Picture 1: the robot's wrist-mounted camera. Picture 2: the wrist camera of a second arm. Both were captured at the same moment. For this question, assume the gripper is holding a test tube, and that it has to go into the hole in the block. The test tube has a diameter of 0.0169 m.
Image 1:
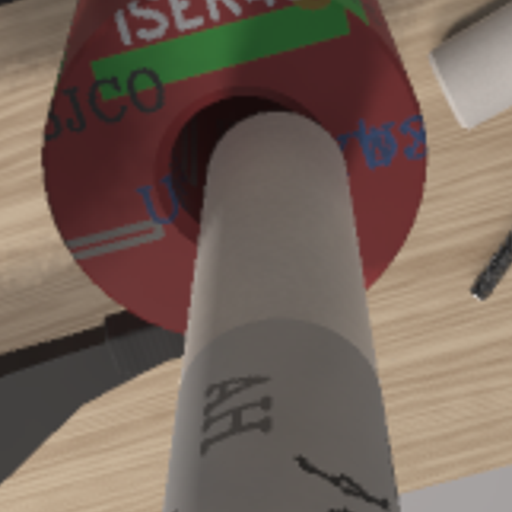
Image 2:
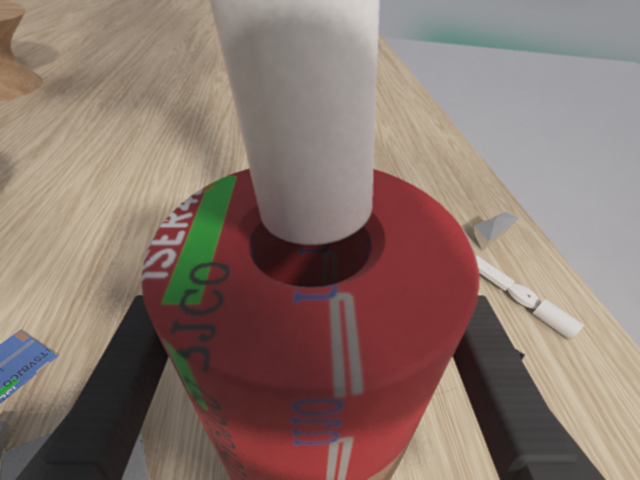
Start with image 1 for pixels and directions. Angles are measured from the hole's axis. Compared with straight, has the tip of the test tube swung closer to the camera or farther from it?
farther

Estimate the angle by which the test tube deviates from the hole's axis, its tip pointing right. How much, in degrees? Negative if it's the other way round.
2.4

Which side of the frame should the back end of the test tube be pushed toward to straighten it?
Right

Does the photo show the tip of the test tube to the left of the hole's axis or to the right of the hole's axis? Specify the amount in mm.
Right, 3.8 mm
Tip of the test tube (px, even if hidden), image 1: (277, 179)
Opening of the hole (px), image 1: (245, 176)
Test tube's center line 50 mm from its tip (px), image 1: (279, 388)
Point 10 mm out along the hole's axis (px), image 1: (248, 213)
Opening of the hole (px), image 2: (310, 232)
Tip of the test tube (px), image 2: (316, 210)
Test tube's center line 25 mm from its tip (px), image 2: (297, 26)
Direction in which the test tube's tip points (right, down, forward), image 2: [0.09, 0.73, 0.68]
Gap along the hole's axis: 1.2 mm
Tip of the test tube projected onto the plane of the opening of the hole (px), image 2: (316, 216)
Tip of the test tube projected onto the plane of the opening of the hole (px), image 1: (276, 175)
